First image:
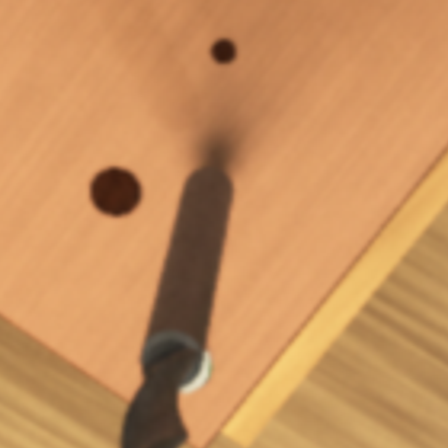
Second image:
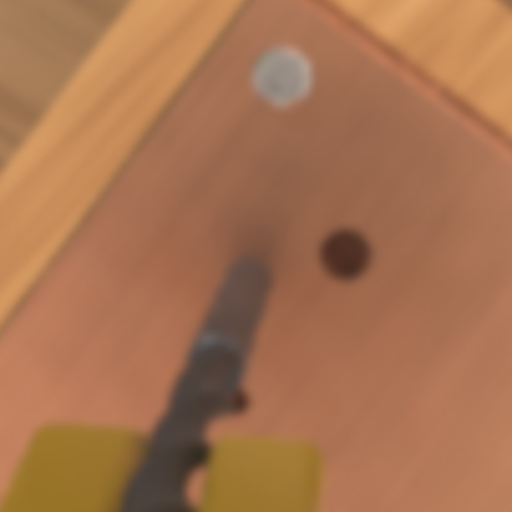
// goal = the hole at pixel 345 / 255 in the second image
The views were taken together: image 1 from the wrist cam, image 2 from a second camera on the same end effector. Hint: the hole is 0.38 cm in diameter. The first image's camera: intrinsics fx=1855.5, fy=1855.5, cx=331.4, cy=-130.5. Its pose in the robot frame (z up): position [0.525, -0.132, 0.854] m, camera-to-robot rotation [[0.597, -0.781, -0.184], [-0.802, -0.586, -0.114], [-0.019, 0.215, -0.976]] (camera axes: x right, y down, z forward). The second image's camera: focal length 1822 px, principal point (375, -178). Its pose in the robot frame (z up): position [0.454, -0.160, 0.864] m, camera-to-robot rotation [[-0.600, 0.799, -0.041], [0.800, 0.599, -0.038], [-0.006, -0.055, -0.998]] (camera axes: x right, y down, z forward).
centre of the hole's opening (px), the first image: (115, 192)
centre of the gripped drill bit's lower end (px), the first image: (208, 189)
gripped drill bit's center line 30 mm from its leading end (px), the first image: (161, 405)
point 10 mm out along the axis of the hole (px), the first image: (95, 251)
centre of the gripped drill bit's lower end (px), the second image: (248, 280)
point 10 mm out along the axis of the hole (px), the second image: (342, 282)
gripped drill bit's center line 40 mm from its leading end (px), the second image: (186, 441)
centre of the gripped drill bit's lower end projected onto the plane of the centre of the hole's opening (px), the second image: (251, 273)
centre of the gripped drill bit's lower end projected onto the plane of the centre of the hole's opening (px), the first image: (212, 174)
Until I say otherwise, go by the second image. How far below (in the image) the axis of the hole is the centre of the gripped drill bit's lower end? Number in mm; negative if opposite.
1
